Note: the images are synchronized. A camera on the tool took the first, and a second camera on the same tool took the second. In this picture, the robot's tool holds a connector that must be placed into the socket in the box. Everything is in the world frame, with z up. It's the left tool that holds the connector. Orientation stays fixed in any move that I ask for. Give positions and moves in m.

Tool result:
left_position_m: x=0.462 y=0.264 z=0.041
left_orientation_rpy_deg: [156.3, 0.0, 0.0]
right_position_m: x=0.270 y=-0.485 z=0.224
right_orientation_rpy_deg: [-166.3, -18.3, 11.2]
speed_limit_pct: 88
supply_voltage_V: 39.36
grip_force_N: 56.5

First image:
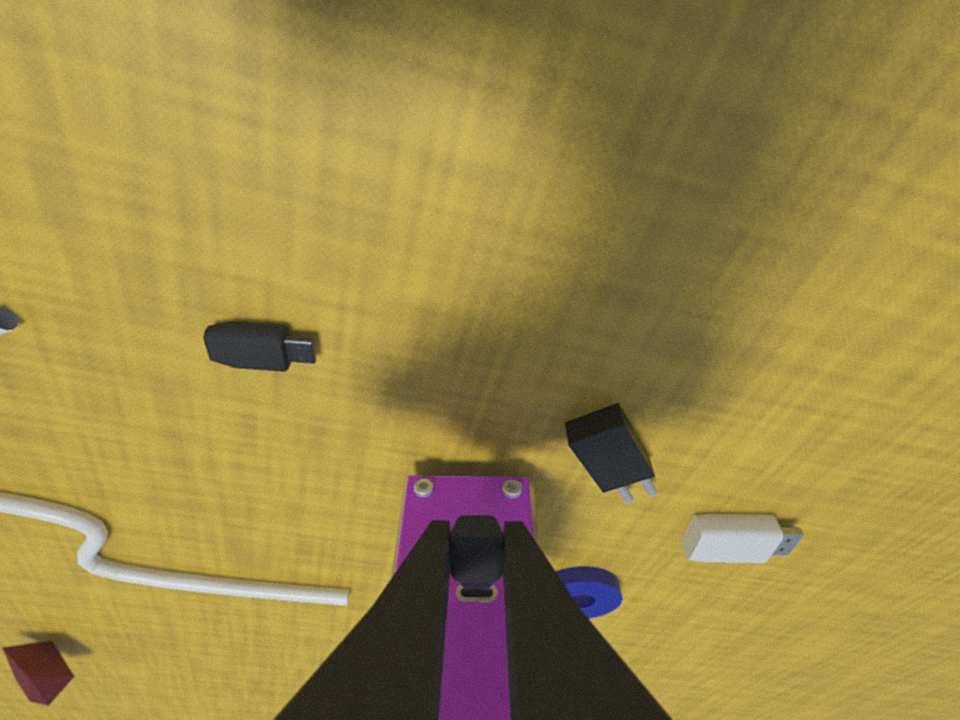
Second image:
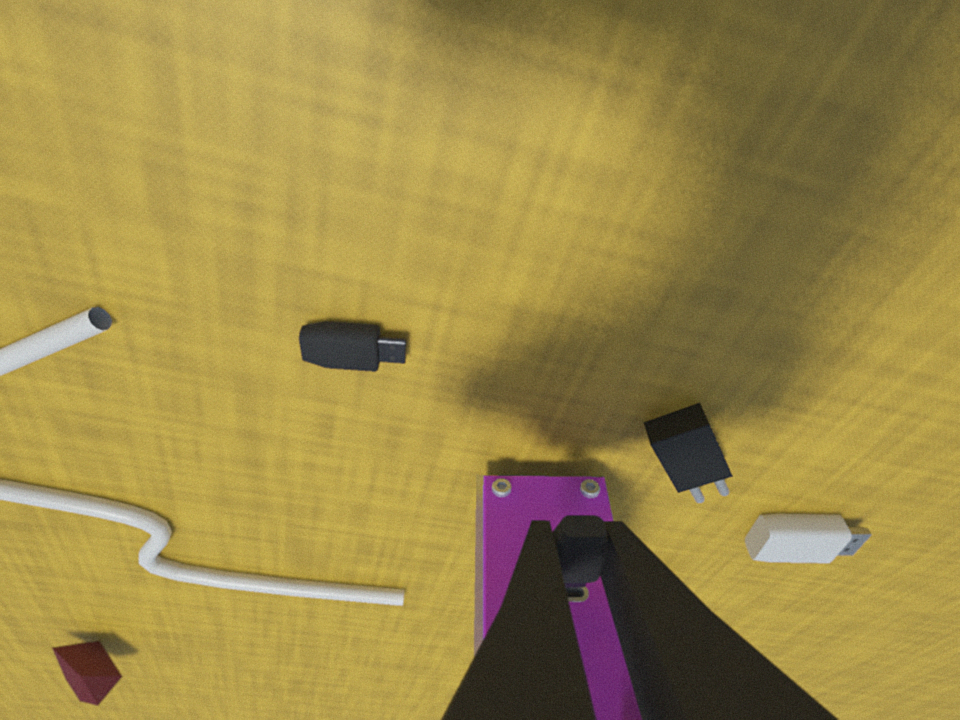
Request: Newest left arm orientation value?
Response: [156.3, 0.0, 0.0]
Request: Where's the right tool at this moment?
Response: x=0.270 y=-0.485 z=0.224
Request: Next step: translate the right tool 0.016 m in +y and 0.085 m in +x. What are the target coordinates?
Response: x=0.355 y=-0.469 z=0.224
